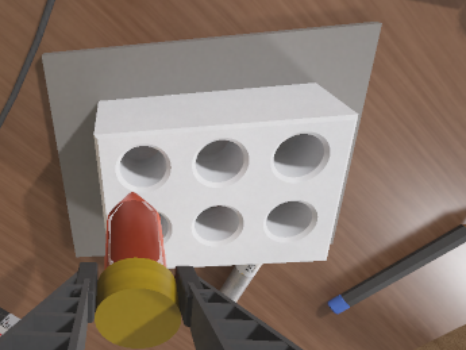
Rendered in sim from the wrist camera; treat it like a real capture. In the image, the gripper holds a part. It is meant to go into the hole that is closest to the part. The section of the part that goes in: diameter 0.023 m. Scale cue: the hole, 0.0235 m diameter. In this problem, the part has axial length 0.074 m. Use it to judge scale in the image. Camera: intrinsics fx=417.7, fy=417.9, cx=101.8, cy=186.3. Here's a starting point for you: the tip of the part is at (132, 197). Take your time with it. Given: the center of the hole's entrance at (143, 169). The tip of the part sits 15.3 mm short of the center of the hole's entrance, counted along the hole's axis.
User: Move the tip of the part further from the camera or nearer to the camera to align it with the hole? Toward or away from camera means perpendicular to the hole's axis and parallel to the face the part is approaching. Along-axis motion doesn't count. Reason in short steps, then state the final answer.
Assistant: Tip at (132, 197), hole at (143, 169)
Gap along the axis ≈ 15.3 mm
Pushed straight in, it lands at (131, 180)
Its miss has a component of 11.0 px further from the camera
Scale that way ≈ 1.76 px/mm
Offset = 11.0 / 1.76 = 6.2 mm
So: nearer
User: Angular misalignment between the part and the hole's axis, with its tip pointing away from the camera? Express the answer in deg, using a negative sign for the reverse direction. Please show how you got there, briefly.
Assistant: If it were straight, the part would be seen about 32° from end-on
It's seen about 32° from end-on
Its back end leans 32 - 32 = 0°
So: 0
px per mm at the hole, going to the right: 2.0
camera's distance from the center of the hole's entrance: 20.7 cm
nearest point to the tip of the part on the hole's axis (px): (144, 184)
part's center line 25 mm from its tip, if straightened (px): (133, 228)
